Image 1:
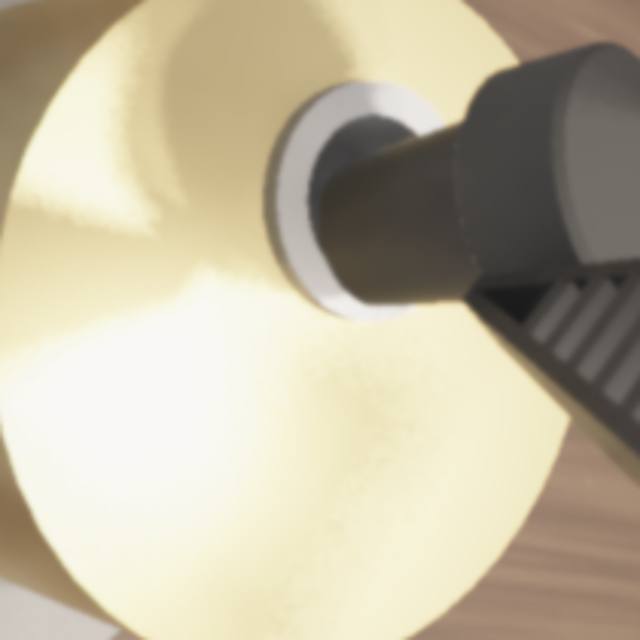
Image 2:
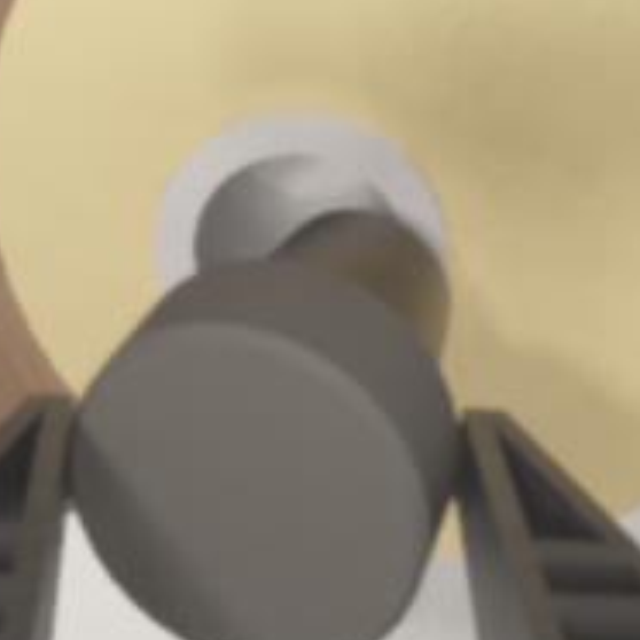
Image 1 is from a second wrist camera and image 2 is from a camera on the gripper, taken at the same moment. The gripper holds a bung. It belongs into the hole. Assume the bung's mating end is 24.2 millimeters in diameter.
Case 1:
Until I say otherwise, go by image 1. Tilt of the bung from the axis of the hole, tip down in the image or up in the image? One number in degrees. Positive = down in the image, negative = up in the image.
10

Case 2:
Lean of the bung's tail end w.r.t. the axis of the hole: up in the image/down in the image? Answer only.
up

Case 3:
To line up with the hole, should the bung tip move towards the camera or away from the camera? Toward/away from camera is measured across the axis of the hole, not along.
away

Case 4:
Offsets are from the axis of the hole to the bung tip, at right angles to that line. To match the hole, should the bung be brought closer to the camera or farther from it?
Farther

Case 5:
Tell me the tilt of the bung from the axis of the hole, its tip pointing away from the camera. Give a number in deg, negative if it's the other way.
-11

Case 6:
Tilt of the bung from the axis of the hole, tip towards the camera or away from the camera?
towards
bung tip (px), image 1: [370, 233]
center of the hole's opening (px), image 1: [378, 201]
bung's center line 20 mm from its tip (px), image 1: [488, 209]
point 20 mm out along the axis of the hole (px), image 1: [473, 201]
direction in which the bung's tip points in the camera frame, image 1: [-0.83, 0.16, 0.53]
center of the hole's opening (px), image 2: [298, 252]
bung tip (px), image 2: [361, 293]
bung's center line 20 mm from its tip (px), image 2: [311, 380]
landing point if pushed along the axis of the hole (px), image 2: [362, 268]
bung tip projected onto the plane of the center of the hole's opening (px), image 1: [343, 232]

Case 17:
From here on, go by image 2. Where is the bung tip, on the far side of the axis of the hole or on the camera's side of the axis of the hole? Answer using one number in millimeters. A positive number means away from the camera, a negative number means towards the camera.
1.4
